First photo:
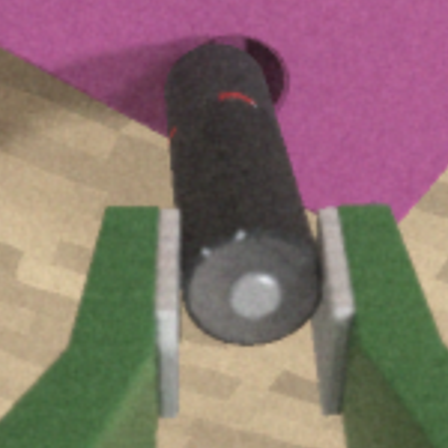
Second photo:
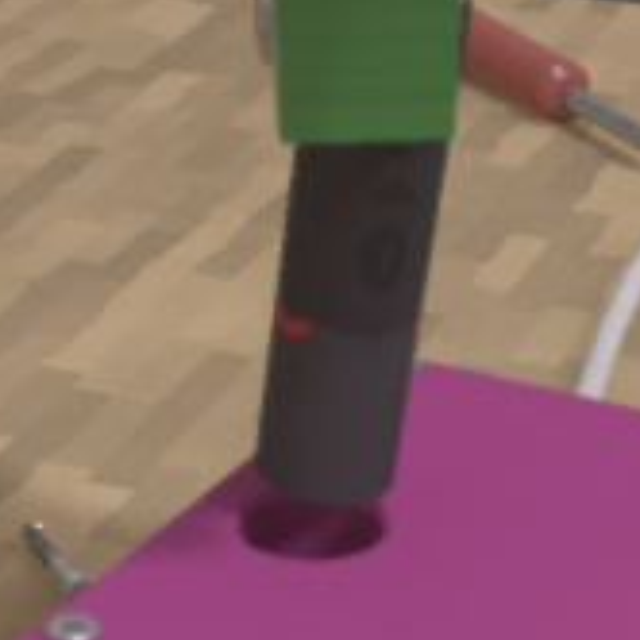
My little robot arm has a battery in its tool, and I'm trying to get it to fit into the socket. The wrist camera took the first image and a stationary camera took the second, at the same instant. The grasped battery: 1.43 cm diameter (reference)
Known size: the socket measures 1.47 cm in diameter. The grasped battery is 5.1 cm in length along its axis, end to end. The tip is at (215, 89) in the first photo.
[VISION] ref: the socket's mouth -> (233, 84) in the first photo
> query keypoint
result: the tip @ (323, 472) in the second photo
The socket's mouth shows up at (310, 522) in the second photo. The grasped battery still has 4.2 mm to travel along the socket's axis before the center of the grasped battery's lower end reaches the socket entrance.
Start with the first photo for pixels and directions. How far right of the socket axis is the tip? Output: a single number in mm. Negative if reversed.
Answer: -3

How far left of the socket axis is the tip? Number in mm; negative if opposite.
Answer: 3

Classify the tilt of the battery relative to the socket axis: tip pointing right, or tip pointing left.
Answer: left

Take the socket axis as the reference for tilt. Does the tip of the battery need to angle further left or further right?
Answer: Further right

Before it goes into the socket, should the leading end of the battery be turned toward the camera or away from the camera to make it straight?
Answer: toward

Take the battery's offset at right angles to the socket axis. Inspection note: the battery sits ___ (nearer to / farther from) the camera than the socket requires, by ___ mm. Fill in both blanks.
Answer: Nearer to, 2 mm
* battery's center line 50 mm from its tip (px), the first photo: (254, 291)
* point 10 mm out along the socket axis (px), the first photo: (236, 120)
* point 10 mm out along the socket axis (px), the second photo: (311, 432)
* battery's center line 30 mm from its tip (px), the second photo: (364, 194)
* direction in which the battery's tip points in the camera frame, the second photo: [-0.16, 0.80, 0.58]
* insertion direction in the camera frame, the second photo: [-0.05, 0.84, 0.54]
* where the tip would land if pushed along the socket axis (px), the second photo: (323, 509)
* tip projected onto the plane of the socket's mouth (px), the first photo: (214, 75)
